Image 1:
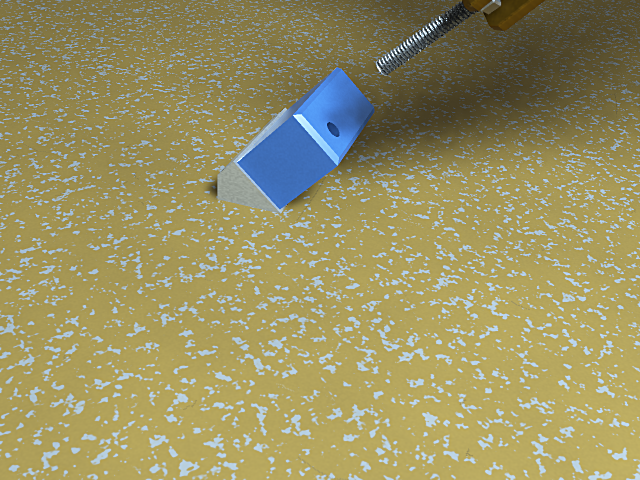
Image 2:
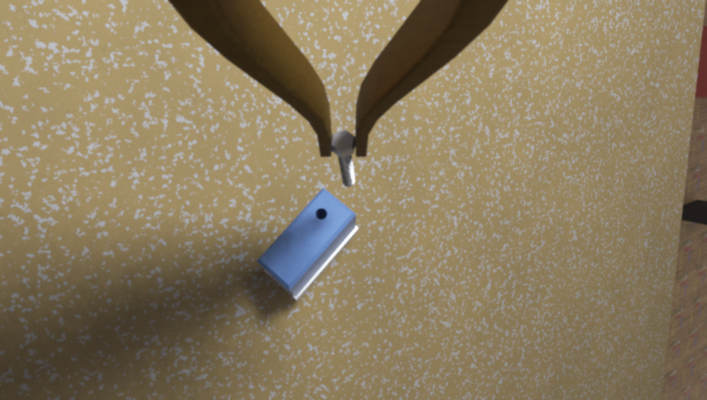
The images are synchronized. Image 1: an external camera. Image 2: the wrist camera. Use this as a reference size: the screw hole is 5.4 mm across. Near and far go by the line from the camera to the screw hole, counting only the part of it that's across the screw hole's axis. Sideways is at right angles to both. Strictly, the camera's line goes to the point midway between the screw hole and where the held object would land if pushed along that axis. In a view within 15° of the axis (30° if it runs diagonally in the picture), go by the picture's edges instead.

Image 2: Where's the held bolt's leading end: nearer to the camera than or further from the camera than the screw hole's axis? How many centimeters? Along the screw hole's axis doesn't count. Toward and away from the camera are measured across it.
0.37 cm further

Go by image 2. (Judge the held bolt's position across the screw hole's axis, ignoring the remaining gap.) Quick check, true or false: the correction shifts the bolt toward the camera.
True

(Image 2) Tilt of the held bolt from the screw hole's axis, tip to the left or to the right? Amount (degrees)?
3° right

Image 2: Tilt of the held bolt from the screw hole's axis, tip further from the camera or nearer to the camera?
Nearer

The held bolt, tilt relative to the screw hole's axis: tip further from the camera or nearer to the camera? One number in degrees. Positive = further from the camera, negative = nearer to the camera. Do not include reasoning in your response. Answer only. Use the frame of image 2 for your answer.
-3

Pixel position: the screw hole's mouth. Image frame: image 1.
[333, 129]

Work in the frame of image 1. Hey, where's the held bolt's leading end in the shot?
[380, 68]

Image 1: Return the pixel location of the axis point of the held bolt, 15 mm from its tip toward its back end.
[425, 37]

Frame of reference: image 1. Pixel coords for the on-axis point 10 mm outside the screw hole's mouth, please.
[356, 111]

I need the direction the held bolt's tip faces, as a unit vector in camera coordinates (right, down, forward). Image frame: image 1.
[-0.73, 0.43, 0.53]

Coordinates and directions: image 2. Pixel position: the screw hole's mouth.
[321, 213]

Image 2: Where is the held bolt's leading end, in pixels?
[348, 181]

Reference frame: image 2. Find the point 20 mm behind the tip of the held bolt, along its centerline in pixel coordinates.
[345, 160]

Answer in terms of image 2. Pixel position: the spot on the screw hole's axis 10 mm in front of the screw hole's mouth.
[320, 207]

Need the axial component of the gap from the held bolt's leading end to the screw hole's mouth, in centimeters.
2.95

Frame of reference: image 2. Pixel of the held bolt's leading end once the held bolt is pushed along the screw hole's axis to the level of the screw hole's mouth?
[348, 203]

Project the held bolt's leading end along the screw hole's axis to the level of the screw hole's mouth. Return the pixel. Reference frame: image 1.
[307, 128]

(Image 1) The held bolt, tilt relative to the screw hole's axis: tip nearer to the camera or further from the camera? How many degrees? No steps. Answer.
1° nearer
